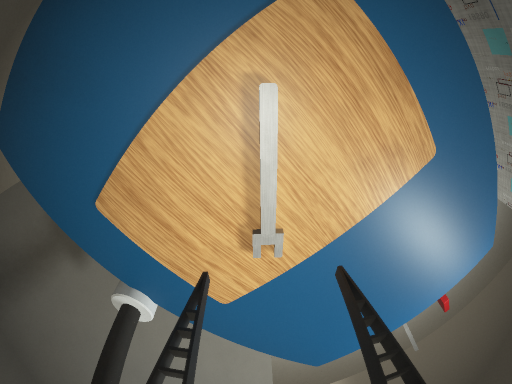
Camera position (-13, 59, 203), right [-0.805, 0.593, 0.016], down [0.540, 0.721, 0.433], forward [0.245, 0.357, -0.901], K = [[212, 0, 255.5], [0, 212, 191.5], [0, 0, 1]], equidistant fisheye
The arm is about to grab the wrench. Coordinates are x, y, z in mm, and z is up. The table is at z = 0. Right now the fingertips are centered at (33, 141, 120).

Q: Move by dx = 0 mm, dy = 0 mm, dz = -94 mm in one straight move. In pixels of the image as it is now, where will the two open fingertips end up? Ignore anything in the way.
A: (225, 200) and (304, 198)

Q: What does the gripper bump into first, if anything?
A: Nothing

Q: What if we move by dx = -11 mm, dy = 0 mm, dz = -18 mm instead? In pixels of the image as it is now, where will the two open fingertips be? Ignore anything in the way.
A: (225, 248) and (341, 243)

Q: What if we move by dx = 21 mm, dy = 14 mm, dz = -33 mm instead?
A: (209, 264) and (306, 262)

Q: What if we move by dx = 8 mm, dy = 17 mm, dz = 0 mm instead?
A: (218, 295) and (334, 289)

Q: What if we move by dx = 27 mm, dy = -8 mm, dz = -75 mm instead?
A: (195, 220) and (279, 219)
